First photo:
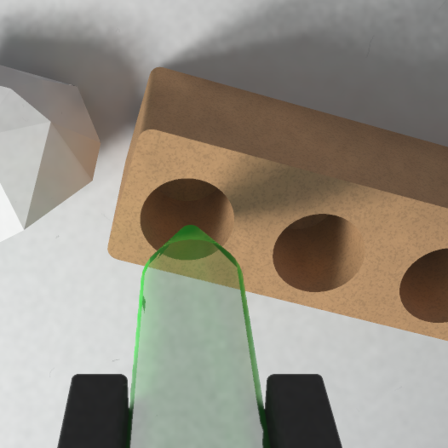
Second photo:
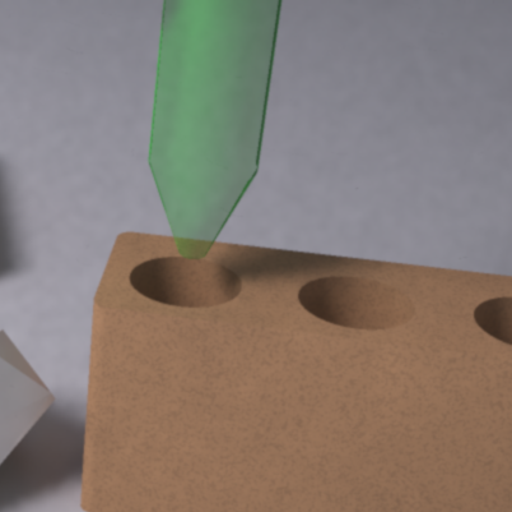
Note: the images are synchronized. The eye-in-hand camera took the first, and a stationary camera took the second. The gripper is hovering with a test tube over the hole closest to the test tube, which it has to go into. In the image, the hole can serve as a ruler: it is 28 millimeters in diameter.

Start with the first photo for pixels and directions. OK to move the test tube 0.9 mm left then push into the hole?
Yes. It's already straight, so go ahead.
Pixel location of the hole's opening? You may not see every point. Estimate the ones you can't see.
(187, 220)
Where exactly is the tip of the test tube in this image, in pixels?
(190, 234)
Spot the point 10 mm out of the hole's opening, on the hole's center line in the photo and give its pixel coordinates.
(187, 238)
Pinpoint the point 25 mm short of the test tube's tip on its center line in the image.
(192, 287)
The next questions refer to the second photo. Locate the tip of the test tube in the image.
(192, 253)
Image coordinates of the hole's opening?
(185, 281)
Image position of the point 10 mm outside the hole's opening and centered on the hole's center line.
(189, 244)
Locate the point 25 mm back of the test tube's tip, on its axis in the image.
(203, 157)
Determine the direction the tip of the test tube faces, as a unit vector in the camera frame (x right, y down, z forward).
[-0.04, 0.86, 0.52]
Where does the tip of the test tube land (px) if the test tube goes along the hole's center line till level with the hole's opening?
(189, 281)
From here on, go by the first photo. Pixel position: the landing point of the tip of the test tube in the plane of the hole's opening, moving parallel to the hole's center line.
(190, 221)
